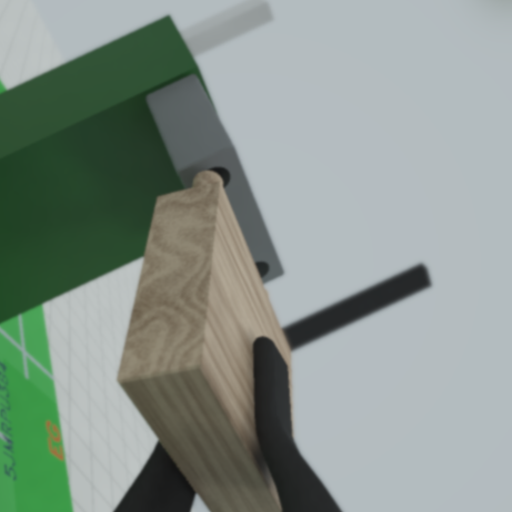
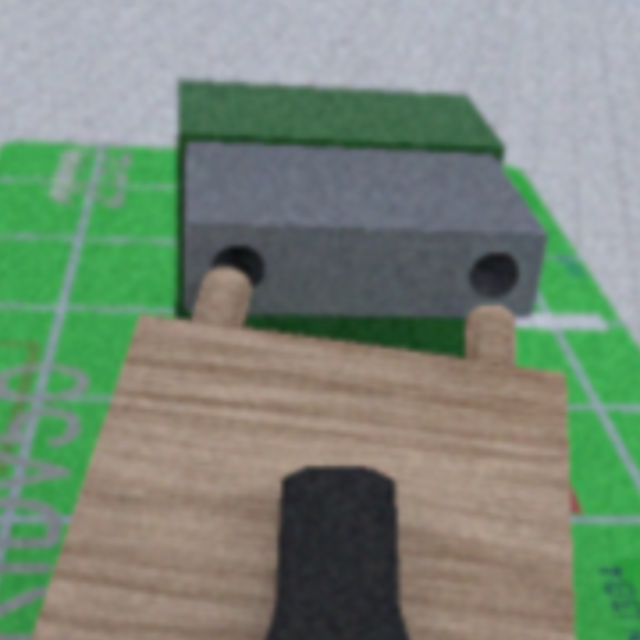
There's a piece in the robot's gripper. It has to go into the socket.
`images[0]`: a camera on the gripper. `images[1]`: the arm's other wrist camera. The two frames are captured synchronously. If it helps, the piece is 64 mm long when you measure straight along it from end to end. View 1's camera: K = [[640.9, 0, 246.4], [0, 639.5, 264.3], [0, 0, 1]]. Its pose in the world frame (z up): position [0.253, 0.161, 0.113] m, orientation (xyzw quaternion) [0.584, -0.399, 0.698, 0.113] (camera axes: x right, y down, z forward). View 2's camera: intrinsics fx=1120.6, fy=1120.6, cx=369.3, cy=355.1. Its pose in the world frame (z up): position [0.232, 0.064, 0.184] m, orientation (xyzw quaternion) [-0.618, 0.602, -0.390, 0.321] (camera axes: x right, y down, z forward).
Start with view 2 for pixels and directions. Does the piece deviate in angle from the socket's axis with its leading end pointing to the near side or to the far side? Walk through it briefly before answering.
Leading end at (359,301)
20 mm back along its center line: (344,407)
If it were straight, that would be at (381,373)
The difference has a component of 27.3 px to the far side
At about 6.53 px/mm, that's 27.3 / 6.53 = 4.2 mm
Its tail end leans asin(4.2 / 20) = 12° that way, so its leading end points to the near side
So: Near side

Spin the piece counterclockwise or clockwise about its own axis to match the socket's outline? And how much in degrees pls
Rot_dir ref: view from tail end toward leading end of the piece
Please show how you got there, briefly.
Across its leading end, its midline runs from (204,280) to (514,323)
Matched to the socket, that would run from (204,279) to (514,323)
So it's rolled about 0°
So: 0°

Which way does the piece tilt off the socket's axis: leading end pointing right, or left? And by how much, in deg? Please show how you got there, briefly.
Leading end at (359,301)
20 mm back along its center line: (344,407)
If it were straight, that would be at (381,373)
The difference has a component of 46.1 px left
At about 7.76 px/mm, that's 46.1 / 7.76 = 5.9 mm
Its tail end leans asin(5.9 / 20) = 17° that way, so its leading end points right
So: Right, 17°

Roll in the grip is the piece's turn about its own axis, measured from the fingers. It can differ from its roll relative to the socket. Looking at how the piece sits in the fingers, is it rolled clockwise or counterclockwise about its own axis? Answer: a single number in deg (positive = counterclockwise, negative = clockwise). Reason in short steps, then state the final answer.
Across its leading end, its midline runs from (204,280) to (514,323)
Square in the fingers, that would run from (205,286) to (515,317)
So it's rolled about 3° clockwise
So: -3

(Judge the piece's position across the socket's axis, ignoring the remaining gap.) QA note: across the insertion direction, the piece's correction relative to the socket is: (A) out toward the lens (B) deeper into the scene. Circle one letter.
A

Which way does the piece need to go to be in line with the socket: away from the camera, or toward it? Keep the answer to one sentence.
It needs to go toward the camera.

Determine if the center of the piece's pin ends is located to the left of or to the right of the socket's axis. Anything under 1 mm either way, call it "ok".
Left

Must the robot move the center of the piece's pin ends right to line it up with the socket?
Yes

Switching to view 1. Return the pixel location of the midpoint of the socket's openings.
(237,229)

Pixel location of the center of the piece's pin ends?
(233,241)

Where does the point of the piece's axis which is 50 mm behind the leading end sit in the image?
(223,404)

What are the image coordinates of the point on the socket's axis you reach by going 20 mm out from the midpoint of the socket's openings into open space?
(264,284)

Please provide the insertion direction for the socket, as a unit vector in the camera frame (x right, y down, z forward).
[-0.32, -0.70, 0.64]

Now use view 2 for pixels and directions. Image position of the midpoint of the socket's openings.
(368,272)

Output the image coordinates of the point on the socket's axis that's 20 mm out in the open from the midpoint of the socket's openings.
(390,339)

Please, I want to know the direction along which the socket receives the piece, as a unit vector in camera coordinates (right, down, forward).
[-0.14, -0.50, 0.85]

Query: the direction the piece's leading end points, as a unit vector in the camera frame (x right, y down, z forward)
[0.09, -0.72, 0.68]

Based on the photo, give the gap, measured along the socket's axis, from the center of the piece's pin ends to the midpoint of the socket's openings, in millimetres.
5.0 mm

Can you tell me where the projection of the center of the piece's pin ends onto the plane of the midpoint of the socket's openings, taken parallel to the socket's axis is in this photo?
(355,286)

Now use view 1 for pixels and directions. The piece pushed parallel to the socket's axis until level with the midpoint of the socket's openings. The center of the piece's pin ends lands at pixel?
(227,228)

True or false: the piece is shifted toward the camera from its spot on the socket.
True

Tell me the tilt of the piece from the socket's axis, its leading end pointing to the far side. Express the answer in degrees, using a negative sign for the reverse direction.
12

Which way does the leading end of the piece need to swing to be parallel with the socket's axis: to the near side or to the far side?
Near side
